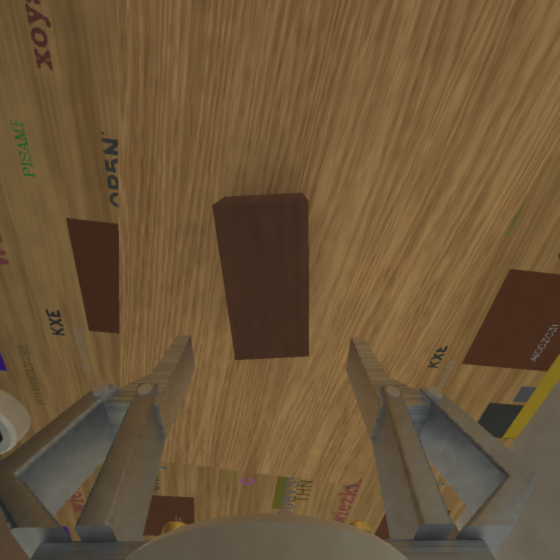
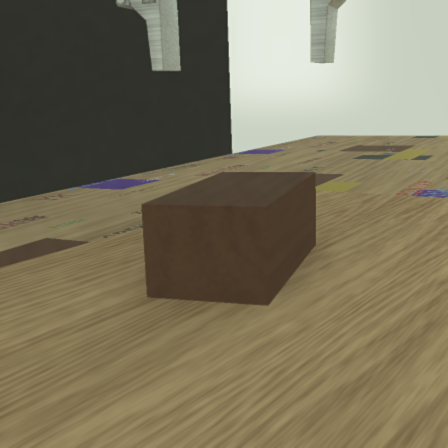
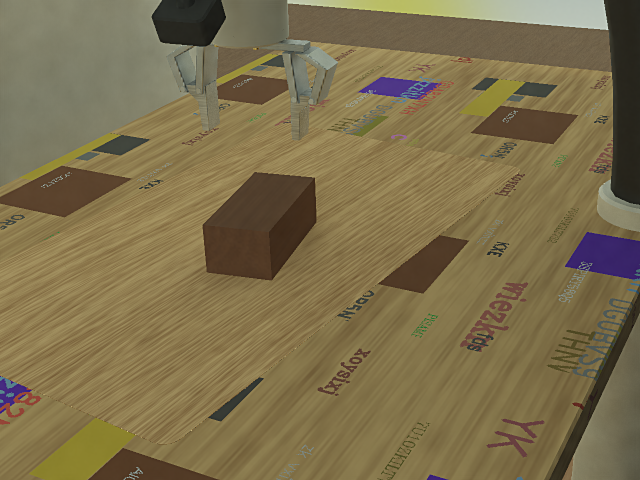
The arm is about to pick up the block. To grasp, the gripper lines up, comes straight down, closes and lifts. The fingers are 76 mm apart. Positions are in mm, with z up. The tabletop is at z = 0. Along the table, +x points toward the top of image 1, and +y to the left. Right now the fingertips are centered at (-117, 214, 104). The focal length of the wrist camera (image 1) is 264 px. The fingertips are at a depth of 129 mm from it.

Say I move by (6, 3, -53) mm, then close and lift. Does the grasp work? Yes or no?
No
